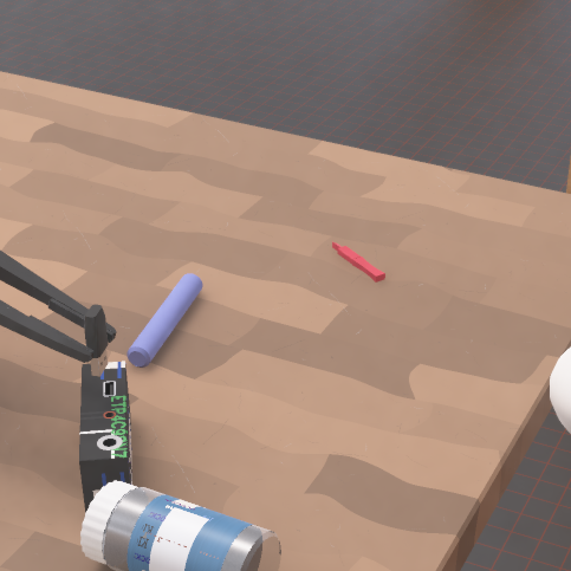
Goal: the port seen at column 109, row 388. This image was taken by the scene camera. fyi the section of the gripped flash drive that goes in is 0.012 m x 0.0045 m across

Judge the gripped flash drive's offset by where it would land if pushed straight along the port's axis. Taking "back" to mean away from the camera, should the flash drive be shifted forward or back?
back
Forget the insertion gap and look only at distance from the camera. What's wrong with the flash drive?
Too close to the camera.
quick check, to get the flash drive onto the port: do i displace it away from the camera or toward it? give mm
away from the camera, 8.5 mm
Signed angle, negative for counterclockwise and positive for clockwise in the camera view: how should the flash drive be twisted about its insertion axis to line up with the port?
-19°
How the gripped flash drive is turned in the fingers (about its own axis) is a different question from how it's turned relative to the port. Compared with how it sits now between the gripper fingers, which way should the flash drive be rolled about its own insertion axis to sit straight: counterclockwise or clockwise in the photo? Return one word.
clockwise
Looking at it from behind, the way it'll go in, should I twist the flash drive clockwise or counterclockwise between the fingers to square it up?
clockwise
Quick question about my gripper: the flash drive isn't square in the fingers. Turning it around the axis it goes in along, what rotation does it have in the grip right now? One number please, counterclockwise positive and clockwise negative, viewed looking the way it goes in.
13°
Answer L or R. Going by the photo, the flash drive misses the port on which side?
L
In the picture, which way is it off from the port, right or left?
left
